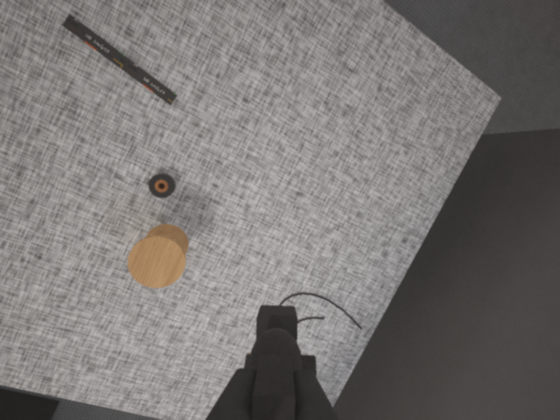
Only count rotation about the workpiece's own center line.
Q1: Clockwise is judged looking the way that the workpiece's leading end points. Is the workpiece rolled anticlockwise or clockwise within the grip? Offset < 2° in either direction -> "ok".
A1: ok
